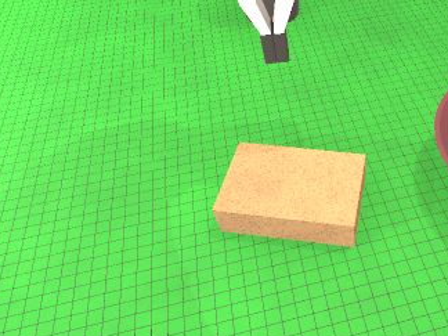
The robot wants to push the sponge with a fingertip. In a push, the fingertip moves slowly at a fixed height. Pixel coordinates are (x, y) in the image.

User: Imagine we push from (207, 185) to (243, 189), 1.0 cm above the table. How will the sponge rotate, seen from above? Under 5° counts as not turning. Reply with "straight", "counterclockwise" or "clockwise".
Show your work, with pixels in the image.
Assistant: In the image, it goes mostly right.
The center of mass is at (294, 192).
The push's line passes through the center of mass.
Pushing right, through the center of mass, slides it with almost no turn.
Answer: straight
